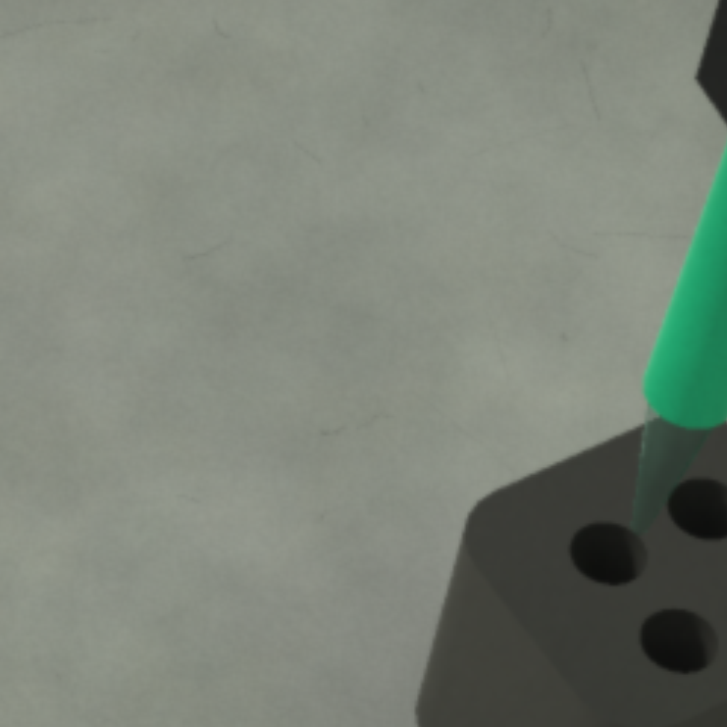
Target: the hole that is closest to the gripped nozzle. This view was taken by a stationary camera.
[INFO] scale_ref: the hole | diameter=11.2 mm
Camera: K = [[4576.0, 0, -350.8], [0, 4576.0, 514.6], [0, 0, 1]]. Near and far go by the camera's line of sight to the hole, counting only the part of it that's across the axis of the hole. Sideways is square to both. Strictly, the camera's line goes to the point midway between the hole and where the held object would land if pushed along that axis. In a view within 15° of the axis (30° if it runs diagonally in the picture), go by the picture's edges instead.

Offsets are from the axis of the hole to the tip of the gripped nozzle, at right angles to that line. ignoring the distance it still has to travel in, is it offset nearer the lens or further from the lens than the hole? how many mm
nearer the lens, 3.6 mm
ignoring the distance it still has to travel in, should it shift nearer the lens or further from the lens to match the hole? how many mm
further from the lens, 3.6 mm
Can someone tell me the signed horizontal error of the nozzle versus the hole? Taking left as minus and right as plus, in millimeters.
+3.0 mm
